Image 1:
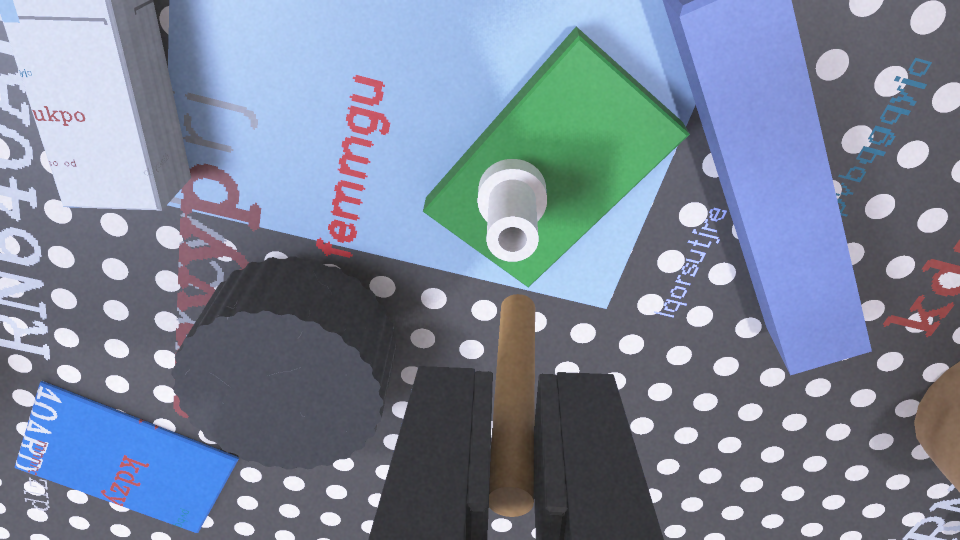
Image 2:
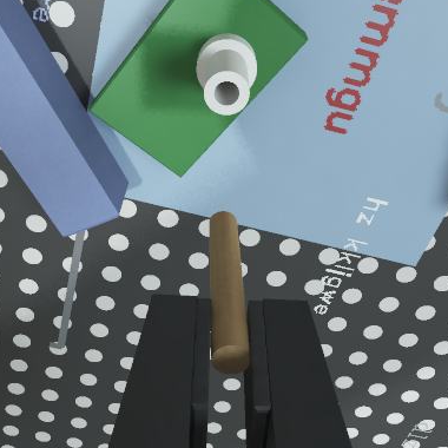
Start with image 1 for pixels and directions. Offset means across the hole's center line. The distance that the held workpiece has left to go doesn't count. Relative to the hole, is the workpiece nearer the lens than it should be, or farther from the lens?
Nearer
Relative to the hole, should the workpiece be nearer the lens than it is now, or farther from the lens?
Farther
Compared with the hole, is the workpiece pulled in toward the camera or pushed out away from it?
Pulled in
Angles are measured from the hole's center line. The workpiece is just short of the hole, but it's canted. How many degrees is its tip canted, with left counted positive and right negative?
-2°
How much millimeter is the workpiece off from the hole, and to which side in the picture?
0.7 mm to the right
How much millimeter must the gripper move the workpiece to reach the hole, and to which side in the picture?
0.7 mm to the left
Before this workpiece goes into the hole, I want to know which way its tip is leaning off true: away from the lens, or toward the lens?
Toward the lens
